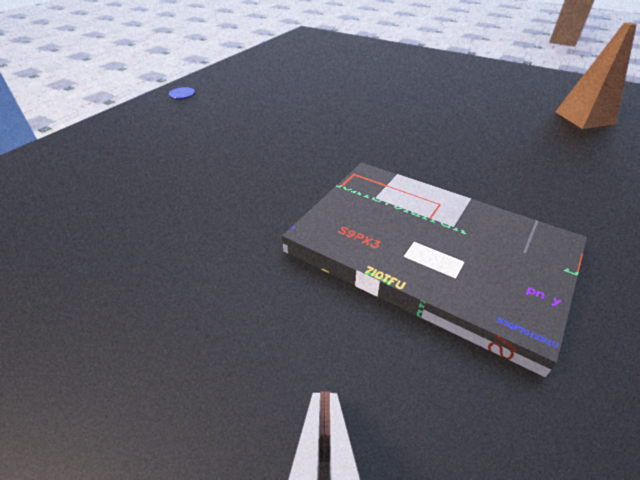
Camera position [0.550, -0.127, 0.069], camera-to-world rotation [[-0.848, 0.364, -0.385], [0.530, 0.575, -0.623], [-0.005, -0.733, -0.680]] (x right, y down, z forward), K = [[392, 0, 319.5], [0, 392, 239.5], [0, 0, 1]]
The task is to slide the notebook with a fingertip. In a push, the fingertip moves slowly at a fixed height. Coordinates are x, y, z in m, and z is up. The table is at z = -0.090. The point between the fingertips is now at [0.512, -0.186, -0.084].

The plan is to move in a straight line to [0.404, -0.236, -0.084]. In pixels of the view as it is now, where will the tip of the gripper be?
[435, 234]

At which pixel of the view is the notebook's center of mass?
[431, 244]

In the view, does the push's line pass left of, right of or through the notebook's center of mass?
Through it

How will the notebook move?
It slides along with almost no turn.
